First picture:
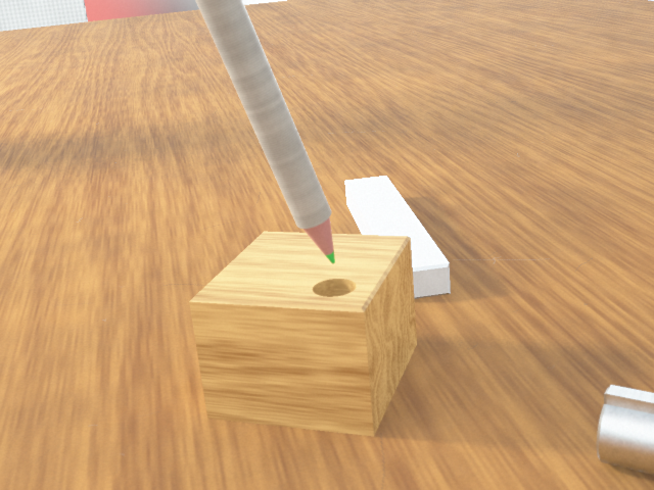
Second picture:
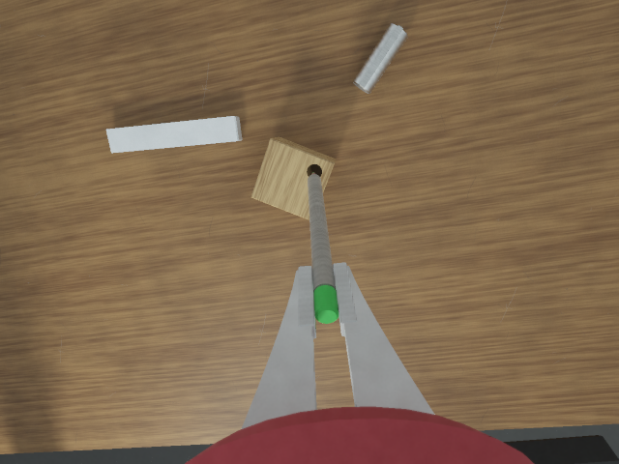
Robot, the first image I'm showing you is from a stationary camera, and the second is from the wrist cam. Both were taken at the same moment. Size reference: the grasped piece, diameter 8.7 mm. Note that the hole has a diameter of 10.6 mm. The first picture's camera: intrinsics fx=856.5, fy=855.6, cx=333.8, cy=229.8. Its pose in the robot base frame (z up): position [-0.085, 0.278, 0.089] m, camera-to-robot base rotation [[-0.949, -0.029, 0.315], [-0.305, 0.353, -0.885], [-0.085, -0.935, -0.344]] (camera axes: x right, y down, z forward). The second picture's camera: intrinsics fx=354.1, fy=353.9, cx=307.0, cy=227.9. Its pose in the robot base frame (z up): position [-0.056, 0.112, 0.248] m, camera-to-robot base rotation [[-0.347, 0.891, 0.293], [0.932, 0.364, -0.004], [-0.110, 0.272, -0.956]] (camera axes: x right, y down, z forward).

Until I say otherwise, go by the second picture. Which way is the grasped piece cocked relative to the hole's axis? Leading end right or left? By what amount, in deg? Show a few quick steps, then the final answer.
Leading end at (313, 172)
50 mm back along its center line: (316, 208)
If it were straight, that would be at (304, 183)
The difference has a component of 11.8 px right
At about 1.85 px/mm, that's 11.8 / 1.85 = 6.4 mm
Its back end leans asin(6.4 / 50) = 7° that way, so its leading end points left
Answer: left, 7°

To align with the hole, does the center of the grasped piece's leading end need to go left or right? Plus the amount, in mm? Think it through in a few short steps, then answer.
Leading end at (313, 172), hole at (314, 171)
Gap along the axis ≈ 6.4 mm
Pushed straight in, it lands at (314, 171)
Its miss has a component of 0.1 px left
Scale that way ≈ 1.46 px/mm
Offset = 0.1 / 1.46 = 0.1 mm
Answer: right, 0.1 mm

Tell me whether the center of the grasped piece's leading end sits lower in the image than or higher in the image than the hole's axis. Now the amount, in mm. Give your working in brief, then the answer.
Leading end at (313, 172), hole at (314, 171)
Gap along the axis ≈ 6.4 mm
Pushed straight in, it lands at (314, 171)
Its miss has a component of 0.5 px up in the image
Scale that way ≈ 1.47 px/mm
Offset = 0.5 / 1.47 = 0.3 mm
Answer: higher, 0.3 mm

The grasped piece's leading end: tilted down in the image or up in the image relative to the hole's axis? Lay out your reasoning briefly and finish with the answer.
Leading end at (313, 172)
50 mm back along its center line: (316, 208)
If it were straight, that would be at (304, 183)
The difference has a component of 25.3 px down in the image
At about 1.83 px/mm, that's 25.3 / 1.83 = 13.8 mm
Its back end leans asin(13.8 / 50) = 16° that way, so its leading end points up in the image
Answer: up
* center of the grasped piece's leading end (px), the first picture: (333, 262)
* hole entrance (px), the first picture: (334, 287)
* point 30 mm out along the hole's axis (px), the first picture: (323, 167)
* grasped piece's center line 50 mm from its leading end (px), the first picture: (250, 72)
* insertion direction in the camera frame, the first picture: [0.09, 0.94, 0.34]
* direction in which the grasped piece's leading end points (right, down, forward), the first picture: [0.35, 0.82, 0.45]
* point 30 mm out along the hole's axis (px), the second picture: (309, 177)
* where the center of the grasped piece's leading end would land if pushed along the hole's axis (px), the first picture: (335, 287)
